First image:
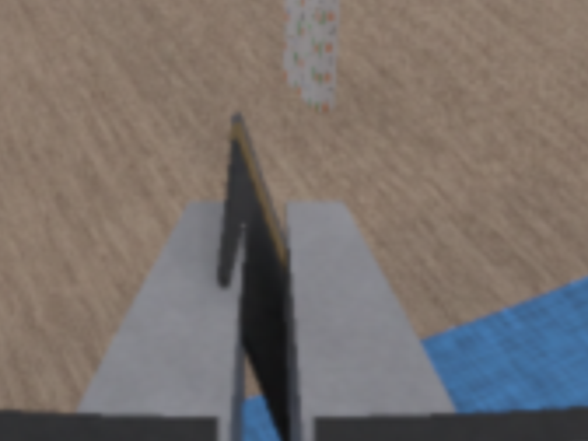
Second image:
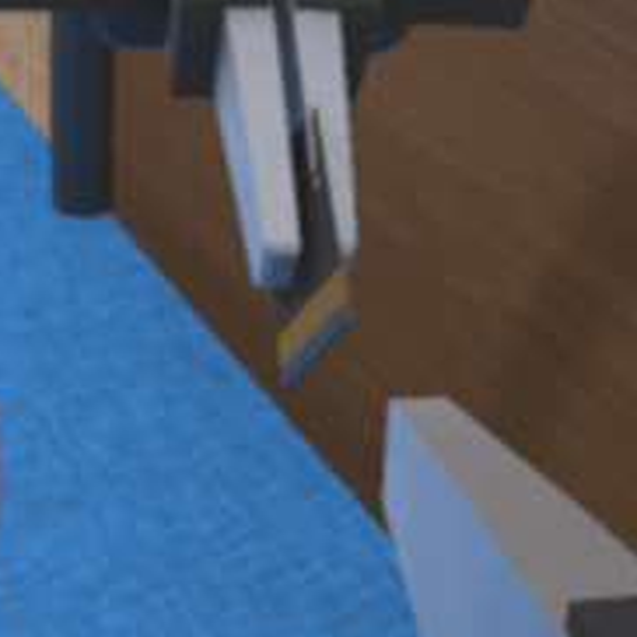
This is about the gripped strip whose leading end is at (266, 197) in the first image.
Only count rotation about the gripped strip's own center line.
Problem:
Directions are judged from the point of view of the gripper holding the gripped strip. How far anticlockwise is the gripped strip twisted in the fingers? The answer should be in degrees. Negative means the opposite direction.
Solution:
+18

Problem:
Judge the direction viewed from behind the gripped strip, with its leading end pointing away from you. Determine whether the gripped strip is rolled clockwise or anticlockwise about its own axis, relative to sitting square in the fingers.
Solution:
anticlockwise

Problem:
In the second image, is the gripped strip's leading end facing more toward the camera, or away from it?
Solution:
toward

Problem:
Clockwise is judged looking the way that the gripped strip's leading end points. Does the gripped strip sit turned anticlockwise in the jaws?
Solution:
yes

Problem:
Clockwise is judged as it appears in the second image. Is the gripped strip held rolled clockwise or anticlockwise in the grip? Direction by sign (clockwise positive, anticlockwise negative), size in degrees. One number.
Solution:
+18
